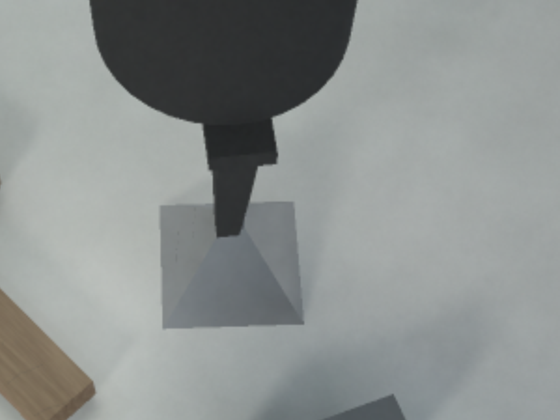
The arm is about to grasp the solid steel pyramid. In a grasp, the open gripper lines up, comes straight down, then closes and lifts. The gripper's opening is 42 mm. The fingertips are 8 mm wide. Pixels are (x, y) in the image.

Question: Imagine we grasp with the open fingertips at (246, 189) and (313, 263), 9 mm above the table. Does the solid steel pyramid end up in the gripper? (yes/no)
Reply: no
